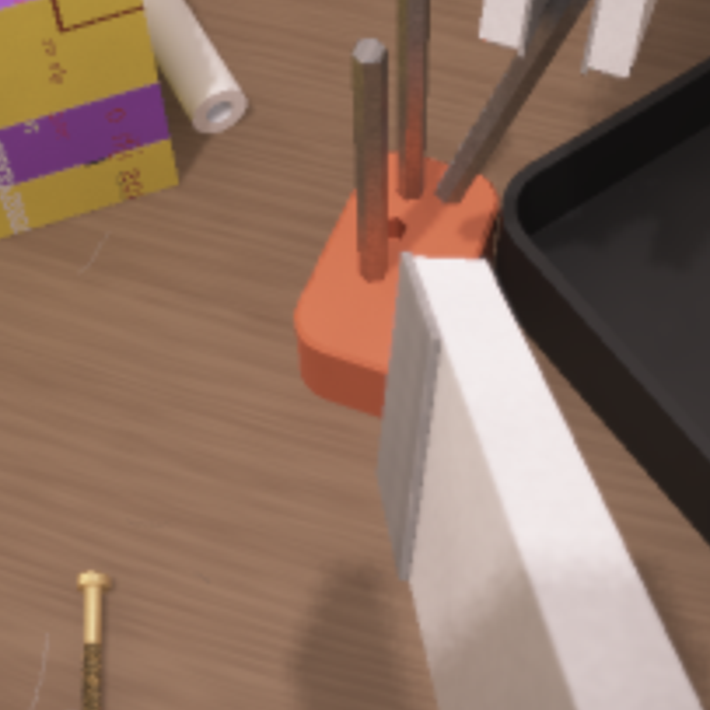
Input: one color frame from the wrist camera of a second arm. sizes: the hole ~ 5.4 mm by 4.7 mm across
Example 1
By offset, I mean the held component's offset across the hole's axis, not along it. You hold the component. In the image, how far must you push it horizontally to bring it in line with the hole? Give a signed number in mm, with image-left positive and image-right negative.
+9.4 mm
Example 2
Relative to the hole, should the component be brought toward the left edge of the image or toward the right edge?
It should be brought toward the left edge.
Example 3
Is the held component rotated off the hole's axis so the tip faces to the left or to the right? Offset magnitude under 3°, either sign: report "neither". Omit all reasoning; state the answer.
left
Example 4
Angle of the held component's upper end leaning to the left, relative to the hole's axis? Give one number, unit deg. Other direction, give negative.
-16
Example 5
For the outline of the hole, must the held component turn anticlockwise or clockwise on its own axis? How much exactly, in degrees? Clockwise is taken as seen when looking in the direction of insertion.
Hard to tell from this view: probably between 12° clockwise and 23° anticlockwise. A closer look or another angle would help.
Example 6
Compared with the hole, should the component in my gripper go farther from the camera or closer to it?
It should go farther from the camera.
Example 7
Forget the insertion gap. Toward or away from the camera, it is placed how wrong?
Too much toward the camera
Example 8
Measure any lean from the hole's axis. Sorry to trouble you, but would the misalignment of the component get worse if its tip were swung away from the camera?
Yes
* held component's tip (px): (448, 193)
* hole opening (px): (392, 229)
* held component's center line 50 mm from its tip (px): (561, 11)
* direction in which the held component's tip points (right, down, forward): [-0.23, 0.53, 0.82]
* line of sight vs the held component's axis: 35°
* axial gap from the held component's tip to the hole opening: 18.8 mm
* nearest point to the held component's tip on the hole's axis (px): (392, 163)
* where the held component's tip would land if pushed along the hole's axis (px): (444, 258)
